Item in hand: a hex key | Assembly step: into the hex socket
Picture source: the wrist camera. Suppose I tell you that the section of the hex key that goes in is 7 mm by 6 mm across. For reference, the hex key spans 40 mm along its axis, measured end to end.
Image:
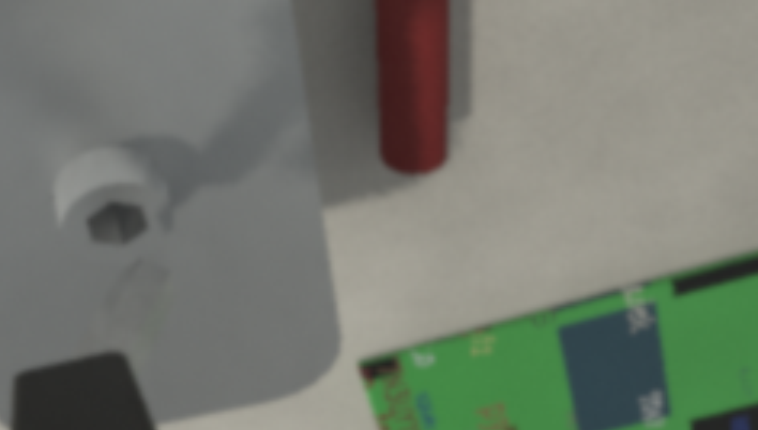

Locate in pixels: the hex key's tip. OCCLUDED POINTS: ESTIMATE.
[148, 282]
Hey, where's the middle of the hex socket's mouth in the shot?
[117, 224]
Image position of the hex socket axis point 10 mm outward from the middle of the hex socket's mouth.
[132, 285]
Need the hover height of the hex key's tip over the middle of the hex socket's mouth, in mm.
8.3 mm
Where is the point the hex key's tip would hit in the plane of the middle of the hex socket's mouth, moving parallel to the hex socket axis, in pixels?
[135, 232]
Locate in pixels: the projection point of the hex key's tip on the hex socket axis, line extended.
[129, 274]
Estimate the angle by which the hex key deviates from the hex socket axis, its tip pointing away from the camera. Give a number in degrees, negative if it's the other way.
22
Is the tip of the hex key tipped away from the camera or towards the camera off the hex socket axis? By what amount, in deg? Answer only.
Away, 22°
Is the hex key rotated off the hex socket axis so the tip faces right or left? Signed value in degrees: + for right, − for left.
21
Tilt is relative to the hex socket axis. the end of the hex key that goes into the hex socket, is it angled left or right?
right
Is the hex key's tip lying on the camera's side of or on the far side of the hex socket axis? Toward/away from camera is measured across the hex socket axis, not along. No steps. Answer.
Far side
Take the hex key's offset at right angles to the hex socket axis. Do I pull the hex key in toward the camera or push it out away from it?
Pull it in toward the camera, 2.0 mm.
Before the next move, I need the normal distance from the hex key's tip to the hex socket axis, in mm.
2.7 mm
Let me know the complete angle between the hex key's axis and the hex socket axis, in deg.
30°
